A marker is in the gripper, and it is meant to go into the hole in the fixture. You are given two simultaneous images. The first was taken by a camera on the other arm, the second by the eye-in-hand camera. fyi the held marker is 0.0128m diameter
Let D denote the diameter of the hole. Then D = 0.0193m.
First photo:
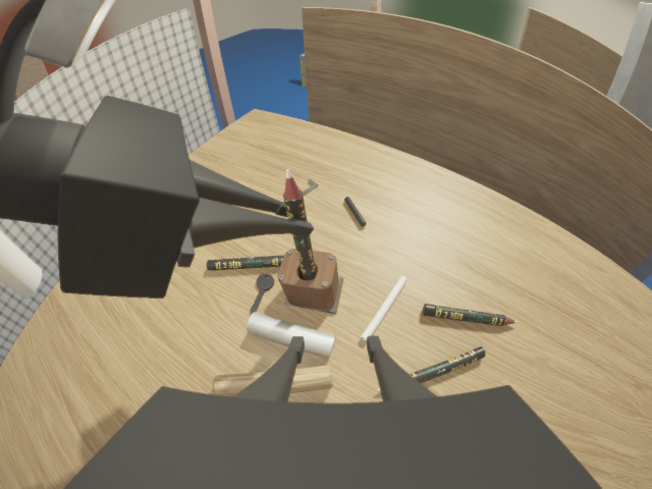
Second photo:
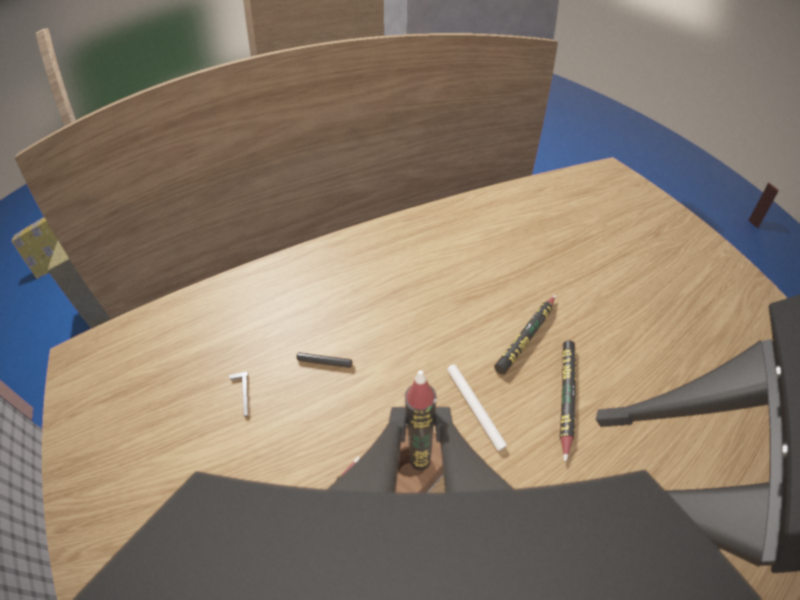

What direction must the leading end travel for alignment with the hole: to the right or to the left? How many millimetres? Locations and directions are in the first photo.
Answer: left, 1.6 mm
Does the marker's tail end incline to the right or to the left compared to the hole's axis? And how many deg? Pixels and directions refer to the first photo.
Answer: right, 1°
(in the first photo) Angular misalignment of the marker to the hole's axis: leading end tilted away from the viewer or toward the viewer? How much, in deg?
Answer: 0°
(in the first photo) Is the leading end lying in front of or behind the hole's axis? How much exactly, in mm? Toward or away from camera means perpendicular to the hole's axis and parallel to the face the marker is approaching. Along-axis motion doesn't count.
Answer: in front, 6.5 mm
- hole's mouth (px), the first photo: (306, 270)
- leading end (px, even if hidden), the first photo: (309, 275)
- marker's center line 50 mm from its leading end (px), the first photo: (302, 240)
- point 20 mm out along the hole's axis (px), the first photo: (303, 258)
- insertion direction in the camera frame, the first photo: [0.11, 0.58, 0.81]
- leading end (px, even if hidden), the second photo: (420, 461)
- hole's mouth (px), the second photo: (409, 461)
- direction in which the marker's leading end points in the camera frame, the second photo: [0.05, 0.64, 0.76]
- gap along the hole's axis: 1.2 mm
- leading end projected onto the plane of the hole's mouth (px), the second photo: (420, 461)
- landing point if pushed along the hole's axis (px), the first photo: (309, 275)
